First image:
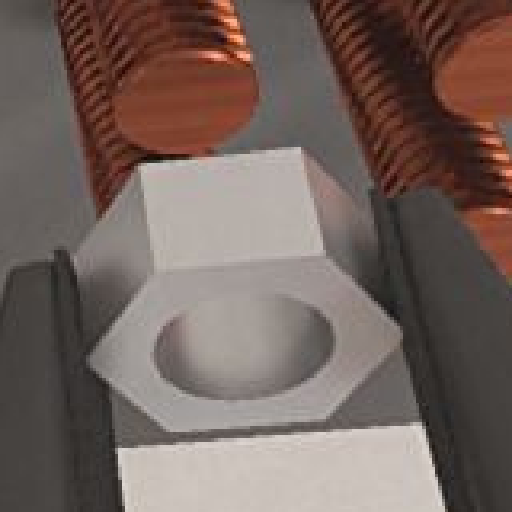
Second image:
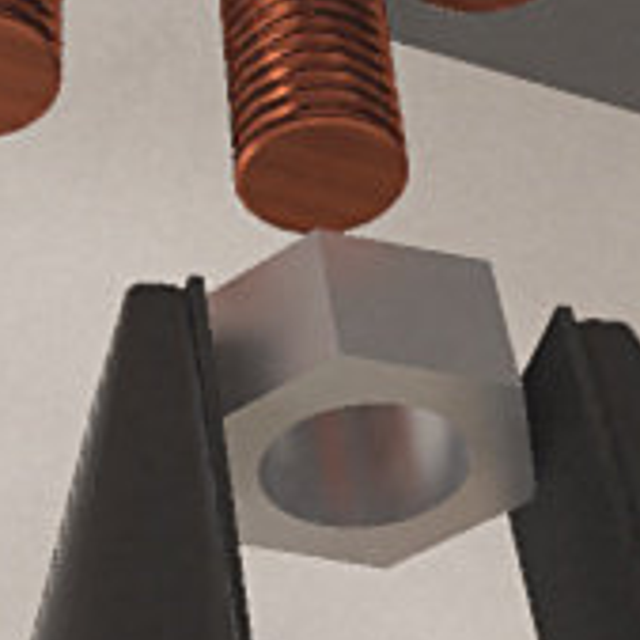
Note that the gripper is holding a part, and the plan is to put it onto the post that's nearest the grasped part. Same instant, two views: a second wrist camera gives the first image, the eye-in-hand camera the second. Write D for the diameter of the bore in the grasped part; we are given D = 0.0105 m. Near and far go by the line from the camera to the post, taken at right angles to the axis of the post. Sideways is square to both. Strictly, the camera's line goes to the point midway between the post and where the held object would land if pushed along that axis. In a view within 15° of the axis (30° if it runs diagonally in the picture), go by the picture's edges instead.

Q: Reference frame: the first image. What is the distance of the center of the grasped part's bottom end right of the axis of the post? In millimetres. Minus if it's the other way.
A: 0.0
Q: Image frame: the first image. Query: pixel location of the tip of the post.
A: (187, 106)
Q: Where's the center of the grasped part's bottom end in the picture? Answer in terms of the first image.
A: (222, 239)
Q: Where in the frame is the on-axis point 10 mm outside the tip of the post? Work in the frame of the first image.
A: (217, 217)
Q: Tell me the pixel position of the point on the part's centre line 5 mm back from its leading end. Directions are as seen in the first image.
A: (234, 302)
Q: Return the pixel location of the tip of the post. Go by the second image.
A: (321, 180)
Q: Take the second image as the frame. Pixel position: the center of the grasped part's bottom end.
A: (340, 338)
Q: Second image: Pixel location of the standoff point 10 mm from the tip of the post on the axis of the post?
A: (336, 312)
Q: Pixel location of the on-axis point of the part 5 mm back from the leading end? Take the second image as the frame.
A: (353, 413)
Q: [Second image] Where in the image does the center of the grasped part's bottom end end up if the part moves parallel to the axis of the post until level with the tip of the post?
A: (321, 181)
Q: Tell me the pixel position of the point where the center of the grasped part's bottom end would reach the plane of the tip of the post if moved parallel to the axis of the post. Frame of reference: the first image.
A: (186, 106)
